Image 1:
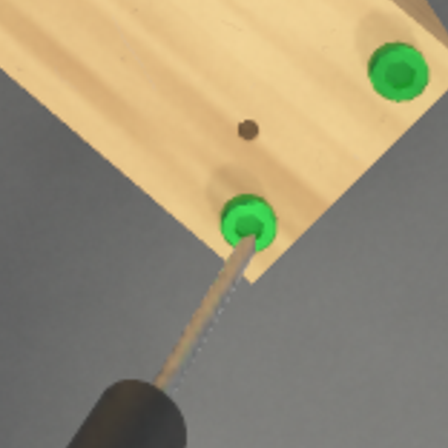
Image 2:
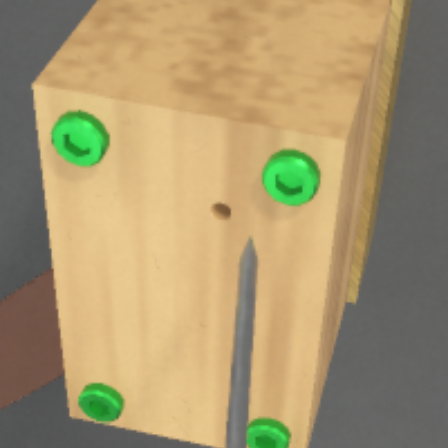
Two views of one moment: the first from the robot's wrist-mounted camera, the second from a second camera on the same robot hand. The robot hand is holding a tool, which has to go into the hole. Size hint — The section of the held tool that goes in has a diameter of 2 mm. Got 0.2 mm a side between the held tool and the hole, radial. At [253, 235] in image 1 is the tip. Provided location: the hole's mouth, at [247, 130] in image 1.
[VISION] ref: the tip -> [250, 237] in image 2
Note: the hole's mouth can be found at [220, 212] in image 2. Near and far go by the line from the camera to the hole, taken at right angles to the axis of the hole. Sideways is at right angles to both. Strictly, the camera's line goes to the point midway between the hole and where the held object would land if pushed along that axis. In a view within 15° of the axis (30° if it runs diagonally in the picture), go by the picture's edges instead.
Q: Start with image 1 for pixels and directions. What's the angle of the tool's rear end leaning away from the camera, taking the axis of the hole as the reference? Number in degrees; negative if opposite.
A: -3
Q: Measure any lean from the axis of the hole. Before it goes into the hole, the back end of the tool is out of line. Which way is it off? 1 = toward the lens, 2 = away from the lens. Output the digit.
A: 1
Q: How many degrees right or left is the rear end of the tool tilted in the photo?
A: 17° left.
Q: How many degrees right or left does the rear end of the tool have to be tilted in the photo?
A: 17° right.
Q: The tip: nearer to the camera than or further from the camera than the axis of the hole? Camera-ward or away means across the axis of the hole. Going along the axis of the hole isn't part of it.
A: Further
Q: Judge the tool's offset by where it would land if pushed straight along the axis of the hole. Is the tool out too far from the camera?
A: Yes
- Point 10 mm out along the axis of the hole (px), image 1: [252, 166]
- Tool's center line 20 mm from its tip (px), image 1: [201, 323]
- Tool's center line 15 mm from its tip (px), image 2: [242, 355]
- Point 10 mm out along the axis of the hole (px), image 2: [198, 263]
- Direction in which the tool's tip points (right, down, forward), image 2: [0.03, -0.85, 0.53]
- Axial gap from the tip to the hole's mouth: 10.2 mm
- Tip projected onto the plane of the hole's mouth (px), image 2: [271, 184]
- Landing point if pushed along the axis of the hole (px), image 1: [248, 194]
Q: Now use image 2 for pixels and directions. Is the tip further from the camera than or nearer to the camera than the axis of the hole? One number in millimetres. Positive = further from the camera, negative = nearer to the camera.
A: -6.5
